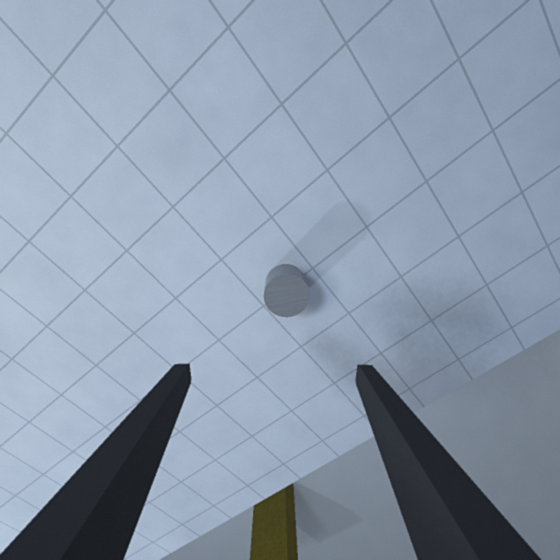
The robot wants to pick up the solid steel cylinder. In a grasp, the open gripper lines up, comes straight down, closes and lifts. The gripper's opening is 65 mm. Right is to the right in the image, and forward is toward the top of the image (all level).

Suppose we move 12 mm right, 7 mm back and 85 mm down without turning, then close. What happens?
The fingers miss it, and close on air.

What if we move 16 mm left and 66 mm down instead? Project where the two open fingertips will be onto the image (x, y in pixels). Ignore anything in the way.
[197, 303] and [299, 304]

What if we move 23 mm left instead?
[131, 372] and [298, 373]
